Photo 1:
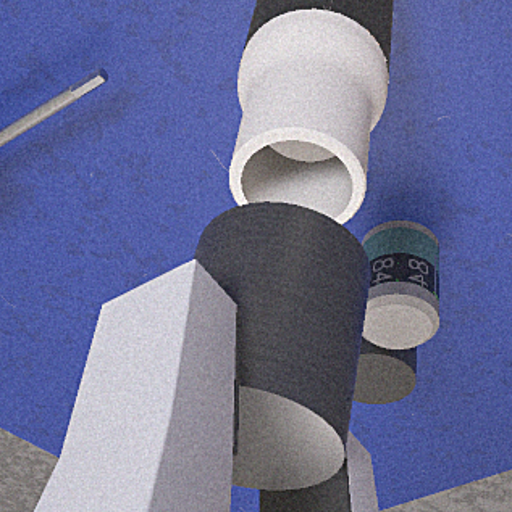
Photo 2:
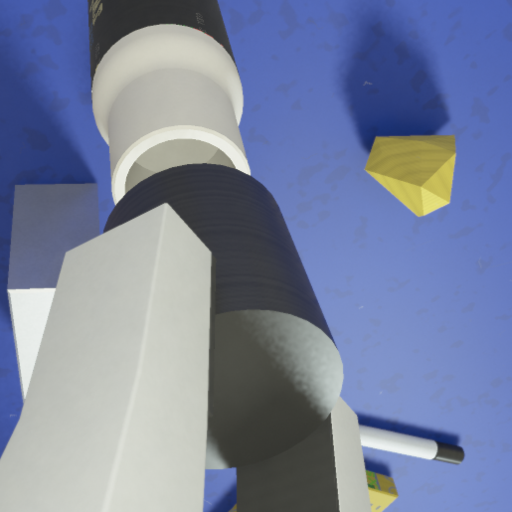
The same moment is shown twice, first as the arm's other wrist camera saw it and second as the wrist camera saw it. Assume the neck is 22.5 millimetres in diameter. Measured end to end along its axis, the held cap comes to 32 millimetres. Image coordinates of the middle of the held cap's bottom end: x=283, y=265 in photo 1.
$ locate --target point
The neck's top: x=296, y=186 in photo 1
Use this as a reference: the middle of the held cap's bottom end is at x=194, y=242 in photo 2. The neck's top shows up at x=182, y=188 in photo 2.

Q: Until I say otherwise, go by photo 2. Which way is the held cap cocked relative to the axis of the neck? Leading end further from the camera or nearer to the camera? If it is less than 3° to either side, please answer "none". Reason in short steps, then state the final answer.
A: If it were straight, the held cap would be seen about 38° from end-on
It's seen about 37° from end-on
Its back end leans 38 - 37 = 1° nearer to the camera, so its leading end points further from the camera
Final answer: none

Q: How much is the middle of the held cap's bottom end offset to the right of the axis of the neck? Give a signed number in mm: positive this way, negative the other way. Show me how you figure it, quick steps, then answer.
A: Leading end at x=194, y=242, neck at x=182, y=188
Gap along the axis ≈ 16.4 mm
Pushed straight on, it lands at x=183, y=179
Its miss has a component of 2.5 px to the right
Scale that way ≈ 6.25 px/mm
Offset = 2.5 / 6.25 = 0.4 mm
Final answer: 0.4

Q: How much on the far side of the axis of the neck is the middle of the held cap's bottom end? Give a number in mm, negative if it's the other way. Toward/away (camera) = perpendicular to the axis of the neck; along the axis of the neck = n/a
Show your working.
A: Photo 2: leading end at x=194, y=242, neck at x=182, y=188
Photo 1: leading end at x=283, y=265, neck at x=296, y=186
Let g be the gap along the axis, d the offset away from photo 2's camera, and s the offset to the right in photo 2
s ≈ 0.4 mm
In photo 2 it looks 8.0 mm out along the axis: 0.57 g + 0.82 d = 8.0
In photo 1 it looks 12.0 mm out along the axis: 0.65 g - 0.75 d + 0.14 s = 12.0
Solving: g = 16.4 mm, d = -1.7 mm
Final answer: -1.7

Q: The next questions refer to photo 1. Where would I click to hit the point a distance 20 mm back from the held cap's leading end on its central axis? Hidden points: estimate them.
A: x=259, y=371

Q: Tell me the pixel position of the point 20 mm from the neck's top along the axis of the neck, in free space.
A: x=282, y=275

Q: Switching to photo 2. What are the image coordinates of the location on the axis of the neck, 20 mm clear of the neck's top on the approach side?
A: x=195, y=267

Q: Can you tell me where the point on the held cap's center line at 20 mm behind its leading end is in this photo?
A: x=218, y=332

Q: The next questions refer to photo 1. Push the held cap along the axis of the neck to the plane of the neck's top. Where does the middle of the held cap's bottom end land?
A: x=294, y=194

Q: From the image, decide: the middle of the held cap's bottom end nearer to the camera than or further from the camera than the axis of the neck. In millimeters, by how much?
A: 1.7 mm further

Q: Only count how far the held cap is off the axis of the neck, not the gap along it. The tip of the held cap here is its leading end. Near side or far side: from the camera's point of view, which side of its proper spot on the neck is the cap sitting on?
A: Far side
